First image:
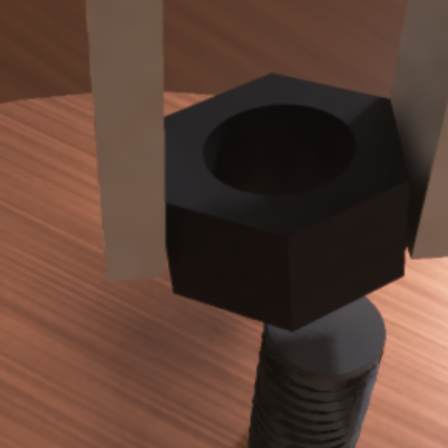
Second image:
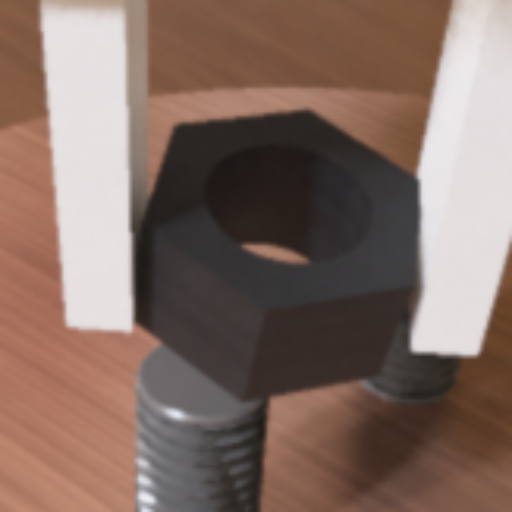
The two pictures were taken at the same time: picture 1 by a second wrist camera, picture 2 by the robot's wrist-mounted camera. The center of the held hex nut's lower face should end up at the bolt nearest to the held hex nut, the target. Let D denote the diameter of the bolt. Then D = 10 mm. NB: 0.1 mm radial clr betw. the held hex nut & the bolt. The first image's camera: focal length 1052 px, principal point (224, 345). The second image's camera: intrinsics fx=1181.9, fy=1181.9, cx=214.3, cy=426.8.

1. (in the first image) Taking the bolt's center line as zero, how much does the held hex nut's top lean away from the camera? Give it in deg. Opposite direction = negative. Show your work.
If it were straight, the held hex nut would be seen about 41° from end-on
It's seen about 49° from end-on
Its top leans 49 - 41 = 8° away from the camera, so its bottom points towards the camera
So: 8
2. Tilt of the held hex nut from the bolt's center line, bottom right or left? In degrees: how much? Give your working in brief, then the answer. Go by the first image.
Bottom at (284, 244)
10 mm back along its center line: (277, 128)
If it were straight, that would be at (298, 143)
The difference has a component of 23.5 px left
At about 15.35 px/mm, that's 23.5 / 15.35 = 1.5 mm
Its top leans asin(1.5 / 10) = 9° that way, so its bottom points right
So: right, 9°
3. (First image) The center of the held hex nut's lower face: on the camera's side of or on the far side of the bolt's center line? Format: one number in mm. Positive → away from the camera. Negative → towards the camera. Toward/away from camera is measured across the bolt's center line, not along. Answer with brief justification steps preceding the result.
The first image: bottom at (284, 244), bolt at (325, 326)
The second image: bottom at (264, 299), bolt at (204, 373)
Let g be the gap along the axis, d the offset away from the first image's camera, and s the offset to the right in the first image
s ≈ -4.1 mm
In the first image it looks 5.2 mm out along the axis: 0.6 g + 0.8 d + 0.03 s = 5.2
In the second image it looks 5.0 mm out along the axis: 0.77 g - 0.6 d + 0.22 s = 5.0
Solving: g = 8.1 mm, d = 0.6 mm
So: 0.6
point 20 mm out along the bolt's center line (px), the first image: (365, 137)
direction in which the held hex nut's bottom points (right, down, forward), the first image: [0.08, 0.69, 0.72]
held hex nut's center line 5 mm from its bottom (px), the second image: (278, 244)
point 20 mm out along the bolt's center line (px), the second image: (216, 116)
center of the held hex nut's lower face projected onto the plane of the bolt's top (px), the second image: (256, 394)
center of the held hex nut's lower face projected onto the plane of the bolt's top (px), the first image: (274, 312)
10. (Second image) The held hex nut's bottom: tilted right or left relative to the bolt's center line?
left
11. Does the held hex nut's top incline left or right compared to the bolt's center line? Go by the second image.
right
